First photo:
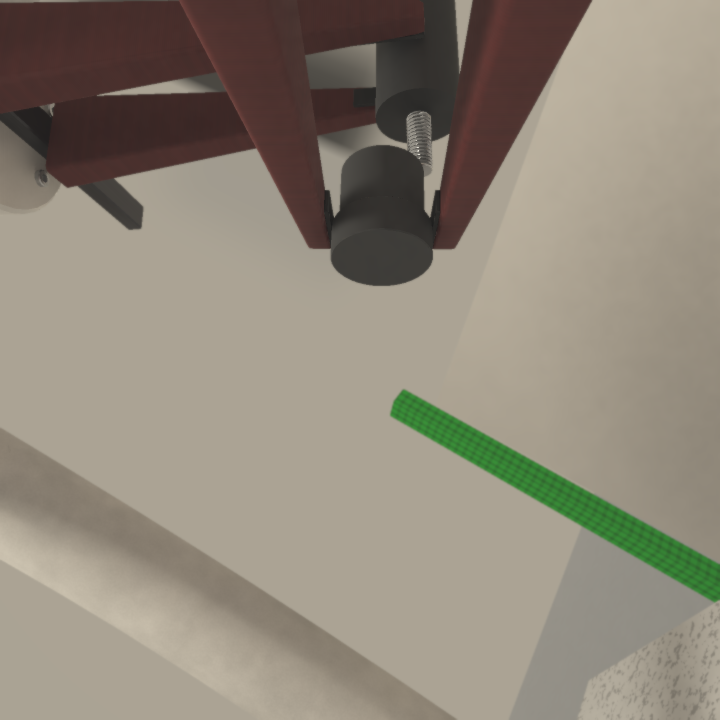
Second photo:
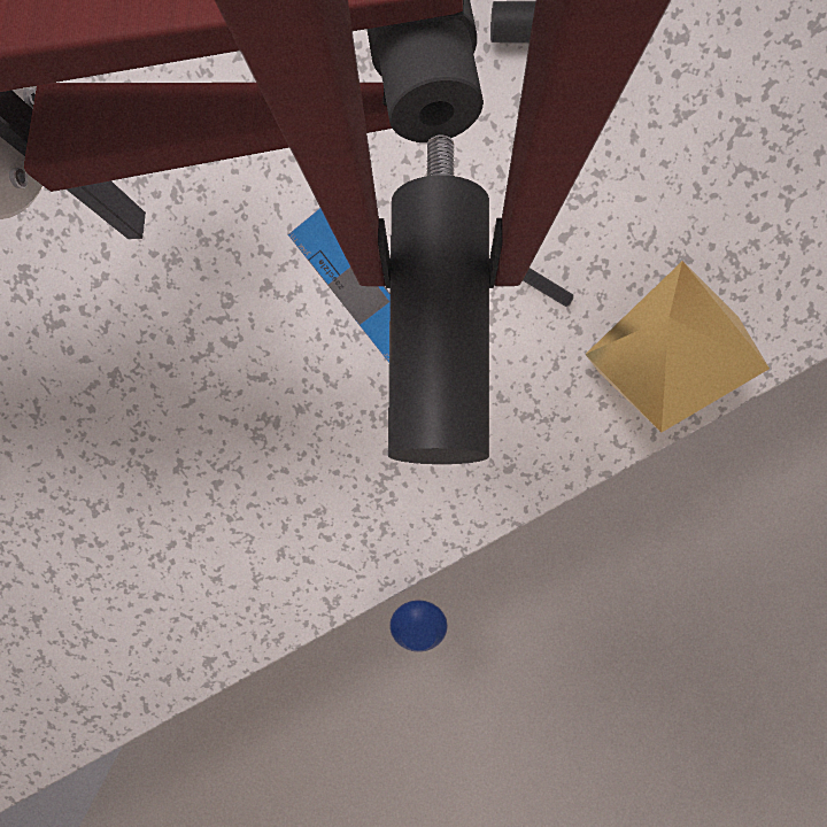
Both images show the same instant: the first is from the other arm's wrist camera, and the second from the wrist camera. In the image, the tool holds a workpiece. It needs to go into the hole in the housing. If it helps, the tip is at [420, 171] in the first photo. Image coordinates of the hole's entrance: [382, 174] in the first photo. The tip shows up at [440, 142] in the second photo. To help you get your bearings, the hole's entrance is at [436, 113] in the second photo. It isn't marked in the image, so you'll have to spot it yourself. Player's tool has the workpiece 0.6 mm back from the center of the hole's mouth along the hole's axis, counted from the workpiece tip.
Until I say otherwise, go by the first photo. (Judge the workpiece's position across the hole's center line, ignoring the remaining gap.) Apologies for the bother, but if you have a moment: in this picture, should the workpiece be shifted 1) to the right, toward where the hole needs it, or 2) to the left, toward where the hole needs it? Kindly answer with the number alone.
2

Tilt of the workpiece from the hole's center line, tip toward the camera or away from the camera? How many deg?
away, 9.7°
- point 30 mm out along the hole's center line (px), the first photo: [383, 82]
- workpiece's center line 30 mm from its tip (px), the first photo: [417, 63]
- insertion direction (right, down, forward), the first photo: [-0.02, 0.92, -0.40]
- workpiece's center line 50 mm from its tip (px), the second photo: [439, 363]
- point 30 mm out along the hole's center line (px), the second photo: [461, 246]
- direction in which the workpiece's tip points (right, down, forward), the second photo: [0.02, -0.97, 0.22]
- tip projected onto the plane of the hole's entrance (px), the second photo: [440, 140]
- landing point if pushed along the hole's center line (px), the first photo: [420, 173]
